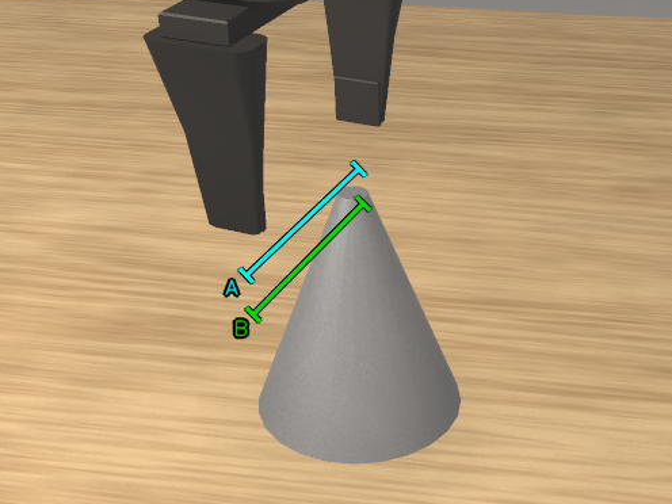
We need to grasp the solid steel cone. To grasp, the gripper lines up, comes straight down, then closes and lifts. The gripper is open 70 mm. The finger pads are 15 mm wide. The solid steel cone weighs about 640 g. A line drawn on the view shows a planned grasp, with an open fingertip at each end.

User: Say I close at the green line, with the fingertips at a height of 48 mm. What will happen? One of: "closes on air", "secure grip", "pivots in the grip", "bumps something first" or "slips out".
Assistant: slips out
